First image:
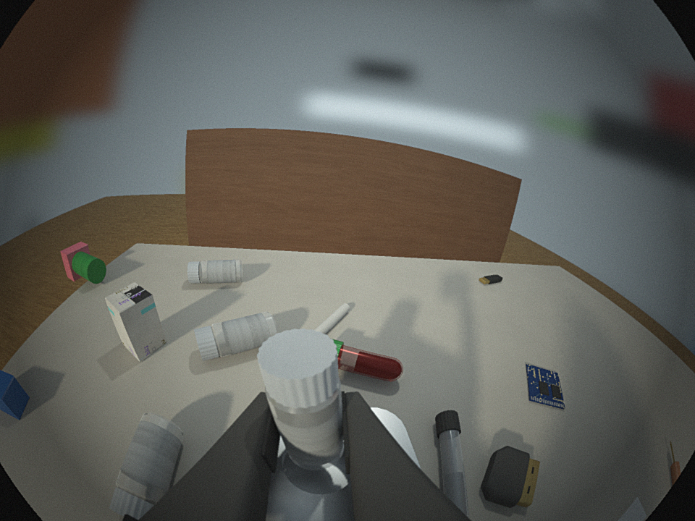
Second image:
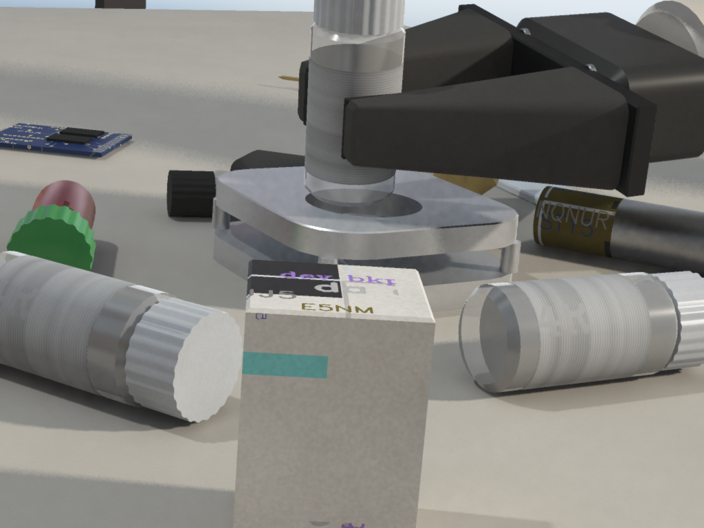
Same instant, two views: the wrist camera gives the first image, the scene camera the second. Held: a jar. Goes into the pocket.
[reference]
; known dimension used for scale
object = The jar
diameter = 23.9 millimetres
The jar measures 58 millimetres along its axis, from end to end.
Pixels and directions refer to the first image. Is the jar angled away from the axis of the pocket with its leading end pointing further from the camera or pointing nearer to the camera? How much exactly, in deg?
nearer, 4°
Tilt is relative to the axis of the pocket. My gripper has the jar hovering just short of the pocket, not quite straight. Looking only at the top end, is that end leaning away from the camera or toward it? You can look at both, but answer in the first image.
Away from the camera.
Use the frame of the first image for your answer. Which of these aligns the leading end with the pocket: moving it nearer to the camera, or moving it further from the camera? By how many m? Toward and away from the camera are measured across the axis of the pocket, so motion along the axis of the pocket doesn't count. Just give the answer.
nearer, 0.0052 m
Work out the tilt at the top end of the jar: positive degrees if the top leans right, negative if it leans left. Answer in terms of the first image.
-8°
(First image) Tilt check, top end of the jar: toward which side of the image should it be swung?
Right
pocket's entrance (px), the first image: [319, 461]
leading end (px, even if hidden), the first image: [315, 448]
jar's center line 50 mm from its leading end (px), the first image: [300, 371]
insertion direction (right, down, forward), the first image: [-0.12, 0.92, 0.38]
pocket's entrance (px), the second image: [363, 202]
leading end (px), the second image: [348, 192]
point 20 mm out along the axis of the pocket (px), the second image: [369, 128]
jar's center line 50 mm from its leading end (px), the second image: [359, 6]
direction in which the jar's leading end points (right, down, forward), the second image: [-0.05, 0.90, 0.42]
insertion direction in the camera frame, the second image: [-0.08, 0.96, 0.27]
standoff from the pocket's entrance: 0.0033 m
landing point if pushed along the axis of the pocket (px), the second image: [347, 204]
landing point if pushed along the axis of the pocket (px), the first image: [315, 451]
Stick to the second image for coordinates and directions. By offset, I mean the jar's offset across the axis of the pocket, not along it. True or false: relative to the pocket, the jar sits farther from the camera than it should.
False
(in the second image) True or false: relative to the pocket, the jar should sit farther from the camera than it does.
True
